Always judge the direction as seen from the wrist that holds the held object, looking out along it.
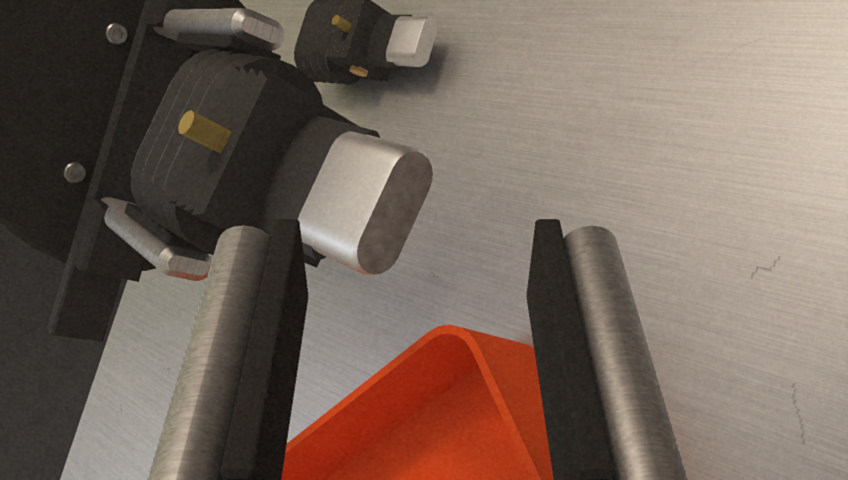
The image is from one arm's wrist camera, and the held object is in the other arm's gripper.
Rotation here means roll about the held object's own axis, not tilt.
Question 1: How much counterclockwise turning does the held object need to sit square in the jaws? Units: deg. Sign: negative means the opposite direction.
-9
